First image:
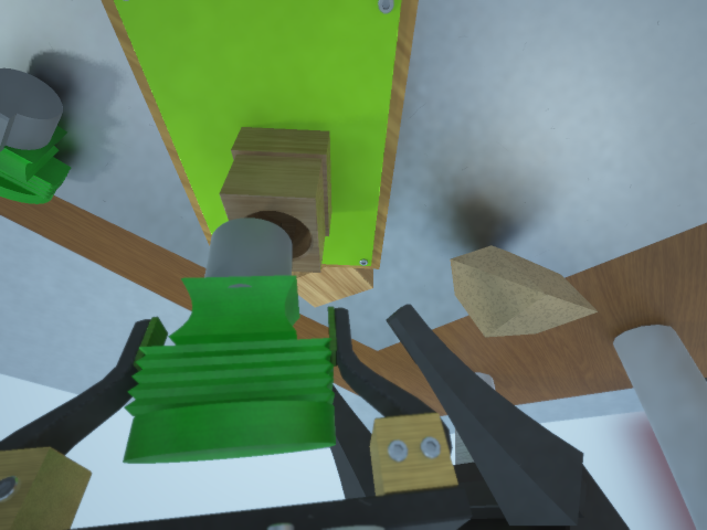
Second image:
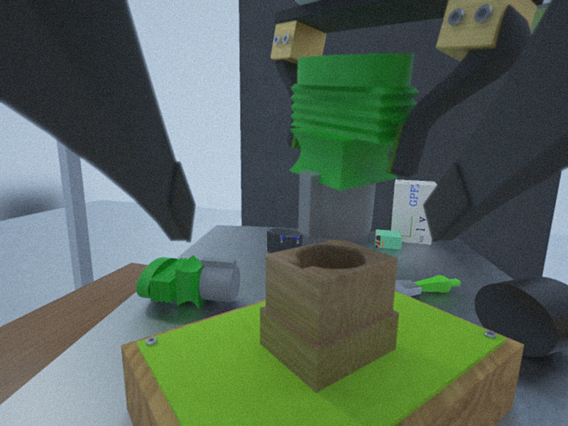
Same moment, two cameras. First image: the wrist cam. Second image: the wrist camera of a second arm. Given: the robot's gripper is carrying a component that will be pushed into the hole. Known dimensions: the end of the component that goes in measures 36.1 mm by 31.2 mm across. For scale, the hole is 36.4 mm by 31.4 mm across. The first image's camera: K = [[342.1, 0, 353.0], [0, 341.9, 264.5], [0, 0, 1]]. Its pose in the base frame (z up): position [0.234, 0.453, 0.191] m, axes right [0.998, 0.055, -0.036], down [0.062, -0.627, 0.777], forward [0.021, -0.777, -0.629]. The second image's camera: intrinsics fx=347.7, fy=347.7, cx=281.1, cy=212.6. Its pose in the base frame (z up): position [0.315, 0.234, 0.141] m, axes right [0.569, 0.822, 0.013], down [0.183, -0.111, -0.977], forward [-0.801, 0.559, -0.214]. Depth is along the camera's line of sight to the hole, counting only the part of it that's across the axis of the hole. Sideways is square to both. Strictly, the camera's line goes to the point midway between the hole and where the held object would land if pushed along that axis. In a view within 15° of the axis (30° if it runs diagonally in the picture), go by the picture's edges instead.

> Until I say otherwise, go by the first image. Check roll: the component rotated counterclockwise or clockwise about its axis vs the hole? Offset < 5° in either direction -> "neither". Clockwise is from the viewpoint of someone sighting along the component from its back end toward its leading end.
neither
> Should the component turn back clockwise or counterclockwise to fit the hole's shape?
counterclockwise
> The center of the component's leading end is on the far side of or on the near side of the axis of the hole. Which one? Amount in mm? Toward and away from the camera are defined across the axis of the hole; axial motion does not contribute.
7 mm to the near side
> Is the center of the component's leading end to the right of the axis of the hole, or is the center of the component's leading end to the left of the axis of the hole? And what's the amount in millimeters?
9 mm left
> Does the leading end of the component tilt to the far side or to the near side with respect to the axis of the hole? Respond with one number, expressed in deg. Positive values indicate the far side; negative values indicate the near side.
-3
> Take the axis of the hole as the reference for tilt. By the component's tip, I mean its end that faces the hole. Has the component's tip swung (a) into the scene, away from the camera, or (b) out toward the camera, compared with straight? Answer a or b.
b
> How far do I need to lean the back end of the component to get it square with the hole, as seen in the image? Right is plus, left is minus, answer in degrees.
-9°
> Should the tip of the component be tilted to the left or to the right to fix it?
The tip should be tilted to the right.
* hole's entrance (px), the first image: (276, 238)
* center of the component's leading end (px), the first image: (253, 241)
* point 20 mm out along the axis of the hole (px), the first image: (267, 274)
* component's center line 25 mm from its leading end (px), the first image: (248, 296)
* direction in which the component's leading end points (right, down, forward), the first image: [-0.09, -0.84, 0.54]
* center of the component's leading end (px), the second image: (337, 226)
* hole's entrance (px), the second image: (331, 255)
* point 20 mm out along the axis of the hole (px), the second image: (333, 213)
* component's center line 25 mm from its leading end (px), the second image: (341, 177)
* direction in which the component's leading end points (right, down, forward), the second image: [0.00, 0.93, 0.37]
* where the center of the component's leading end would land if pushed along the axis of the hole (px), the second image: (336, 248)
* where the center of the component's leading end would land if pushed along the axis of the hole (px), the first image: (258, 222)
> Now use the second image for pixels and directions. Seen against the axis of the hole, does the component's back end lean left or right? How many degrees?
1° right
